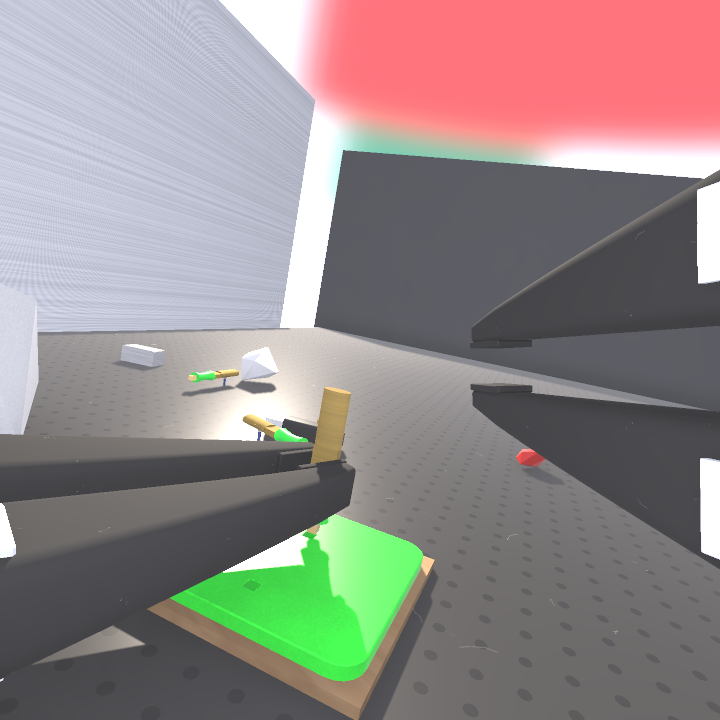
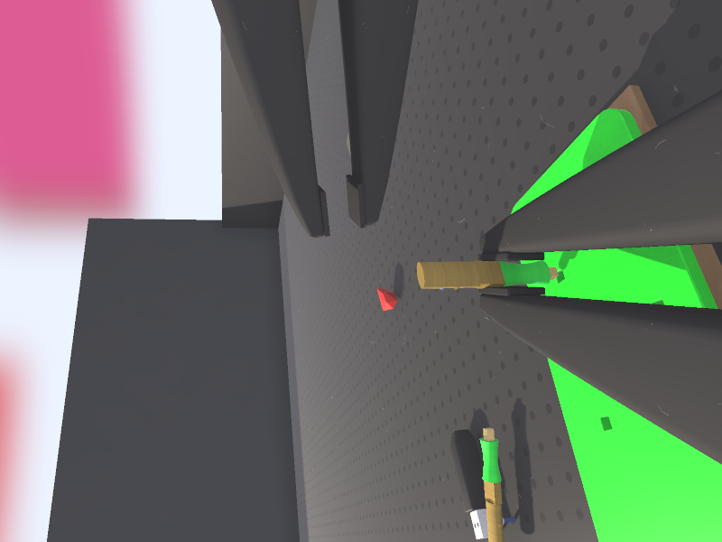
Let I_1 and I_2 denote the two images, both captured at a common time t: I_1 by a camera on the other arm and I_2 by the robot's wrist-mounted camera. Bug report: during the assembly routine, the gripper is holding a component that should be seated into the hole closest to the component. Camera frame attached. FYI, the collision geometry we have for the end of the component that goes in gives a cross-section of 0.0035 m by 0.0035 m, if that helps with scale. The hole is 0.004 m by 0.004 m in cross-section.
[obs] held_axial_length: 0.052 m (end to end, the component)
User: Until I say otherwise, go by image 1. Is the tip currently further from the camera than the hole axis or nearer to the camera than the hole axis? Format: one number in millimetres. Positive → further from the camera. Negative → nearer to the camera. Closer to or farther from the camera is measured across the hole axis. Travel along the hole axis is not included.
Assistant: 0
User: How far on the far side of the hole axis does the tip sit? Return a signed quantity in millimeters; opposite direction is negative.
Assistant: 0
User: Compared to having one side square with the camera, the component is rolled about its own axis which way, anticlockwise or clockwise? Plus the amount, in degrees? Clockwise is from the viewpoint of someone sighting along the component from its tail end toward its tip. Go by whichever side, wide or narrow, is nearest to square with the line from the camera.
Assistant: Can't tell exactly from this view: somewhere between 58 degrees clockwise and 12 degrees clockwise. A closer look or another angle would help.
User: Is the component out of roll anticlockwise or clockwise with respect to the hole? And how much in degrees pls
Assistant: Unclear from this view: probably between 8 degrees clockwise and 21 degrees anticlockwise. I'd look again from closer, or from another side.
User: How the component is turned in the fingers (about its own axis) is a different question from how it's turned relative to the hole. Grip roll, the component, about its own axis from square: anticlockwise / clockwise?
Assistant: anticlockwise
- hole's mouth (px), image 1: (309, 534)
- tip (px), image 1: (312, 531)
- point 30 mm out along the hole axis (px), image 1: (323, 455)
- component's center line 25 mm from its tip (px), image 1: (324, 465)
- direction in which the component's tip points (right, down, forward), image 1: [-0.18, 0.97, 0.14]
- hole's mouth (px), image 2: (559, 275)
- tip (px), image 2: (554, 273)
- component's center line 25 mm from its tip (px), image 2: (492, 274)
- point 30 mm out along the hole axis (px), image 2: (485, 277)
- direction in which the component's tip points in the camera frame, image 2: [0.97, -0.01, 0.26]
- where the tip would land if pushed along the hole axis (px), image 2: (559, 273)
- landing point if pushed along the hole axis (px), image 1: (312, 535)
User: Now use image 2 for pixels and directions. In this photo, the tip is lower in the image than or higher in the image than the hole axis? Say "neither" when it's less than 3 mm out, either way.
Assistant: neither
